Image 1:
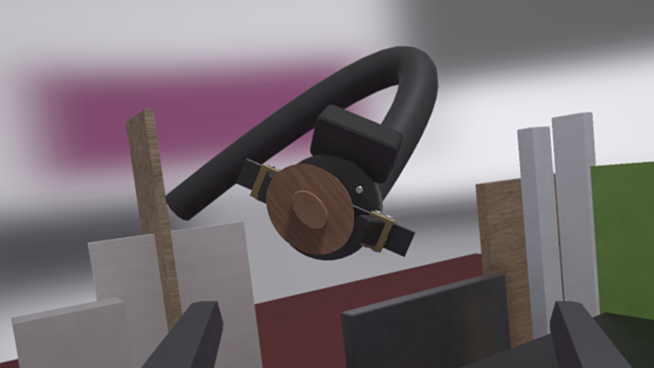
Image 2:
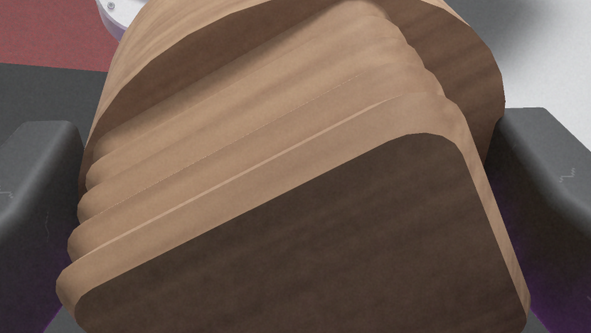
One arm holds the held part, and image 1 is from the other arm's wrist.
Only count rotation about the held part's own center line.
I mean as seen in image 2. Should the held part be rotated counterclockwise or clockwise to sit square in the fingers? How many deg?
27° clockwise
